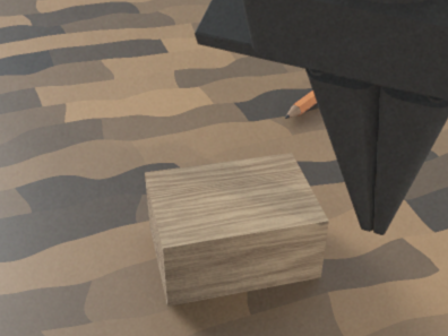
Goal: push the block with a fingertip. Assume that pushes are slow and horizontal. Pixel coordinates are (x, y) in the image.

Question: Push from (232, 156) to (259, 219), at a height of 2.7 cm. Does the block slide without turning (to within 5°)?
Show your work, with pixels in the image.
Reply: In the image, it goes mostly down.
The center of mass is at (233, 225). Projected to the push's height, it's at (233, 215).
The push's line passes right of the center of mass.
Pushing down, right of the center of mass, turns it clockwise.
Answer: No
